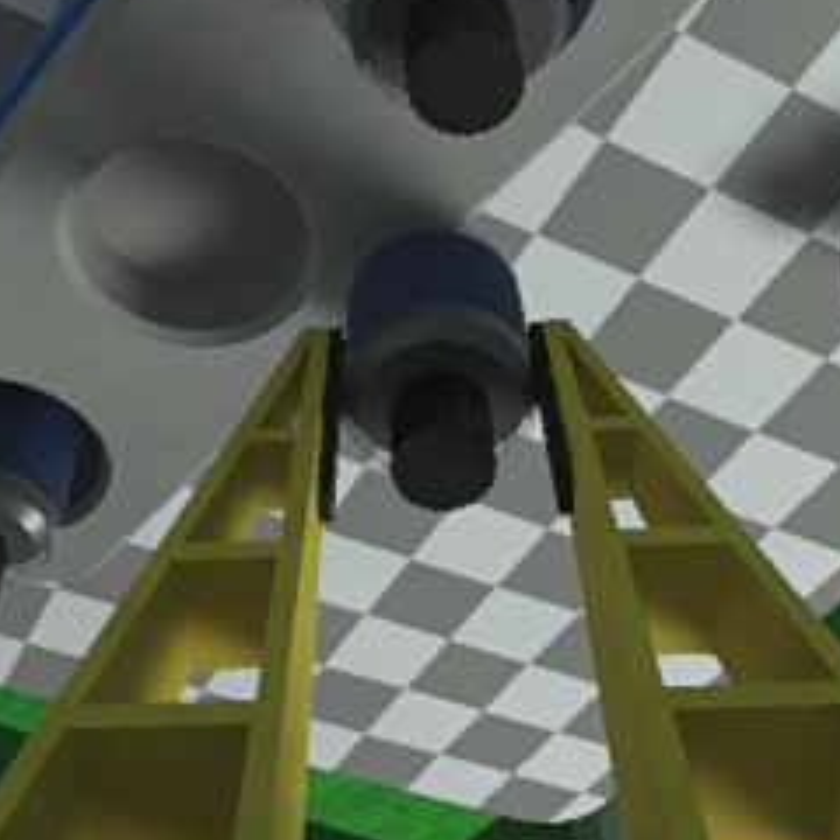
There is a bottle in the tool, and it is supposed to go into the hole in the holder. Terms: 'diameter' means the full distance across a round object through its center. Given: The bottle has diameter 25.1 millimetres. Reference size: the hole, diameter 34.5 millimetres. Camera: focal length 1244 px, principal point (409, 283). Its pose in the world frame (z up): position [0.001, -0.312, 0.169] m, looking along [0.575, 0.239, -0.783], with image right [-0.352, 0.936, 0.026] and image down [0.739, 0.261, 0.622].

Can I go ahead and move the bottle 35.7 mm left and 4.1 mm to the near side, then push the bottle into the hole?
Not yet. Swing the bottle's back end 10° to the far side, pivoting on its leading end. Then make that move, and guide it straight in.
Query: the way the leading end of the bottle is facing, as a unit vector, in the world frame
[0.16, 0.08, -0.98]
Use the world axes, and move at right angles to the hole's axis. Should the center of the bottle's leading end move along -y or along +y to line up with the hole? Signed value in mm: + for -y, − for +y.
+35.5
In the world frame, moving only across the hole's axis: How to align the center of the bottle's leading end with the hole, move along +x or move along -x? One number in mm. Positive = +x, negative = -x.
+5.5
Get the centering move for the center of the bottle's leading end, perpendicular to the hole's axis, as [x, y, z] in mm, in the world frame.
[5.5, -35.5, 0.0]
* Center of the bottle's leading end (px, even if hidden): (433, 293)
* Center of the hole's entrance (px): (189, 248)
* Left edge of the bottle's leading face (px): (362, 288)
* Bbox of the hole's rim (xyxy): [69, 147, 309, 338]
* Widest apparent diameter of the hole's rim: 242 px
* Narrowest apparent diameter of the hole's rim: 188 px
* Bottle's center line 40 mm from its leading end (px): (442, 453)
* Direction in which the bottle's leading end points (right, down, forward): [-0.01, -0.47, 0.88]
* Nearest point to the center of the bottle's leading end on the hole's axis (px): (188, 257)
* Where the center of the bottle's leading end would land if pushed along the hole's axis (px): (432, 284)
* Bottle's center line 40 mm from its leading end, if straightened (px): (446, 498)
